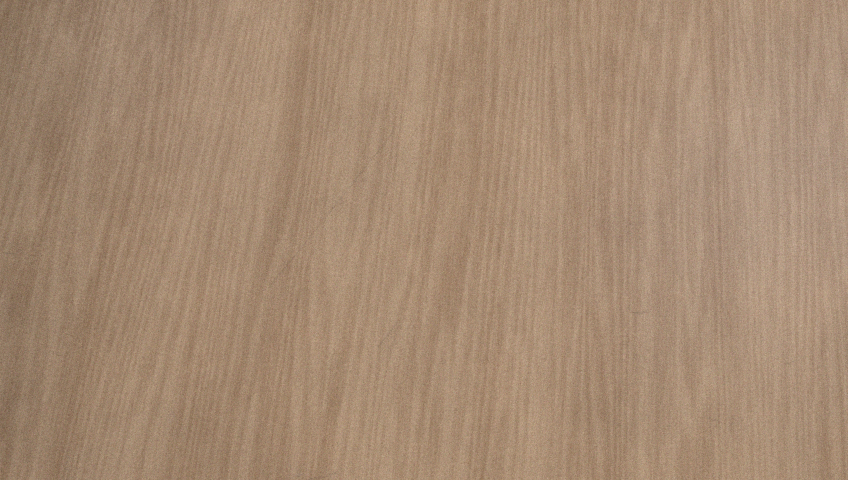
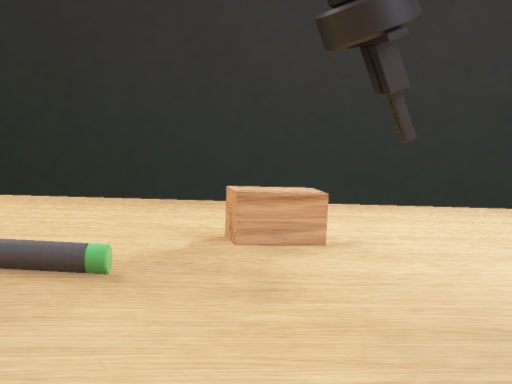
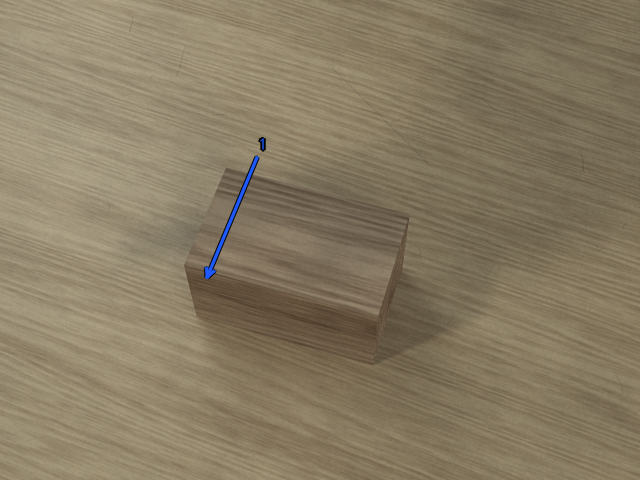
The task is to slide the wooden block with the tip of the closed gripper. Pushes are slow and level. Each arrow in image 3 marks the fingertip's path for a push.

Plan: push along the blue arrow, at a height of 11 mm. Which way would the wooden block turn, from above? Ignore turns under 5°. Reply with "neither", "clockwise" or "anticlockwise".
anticlockwise
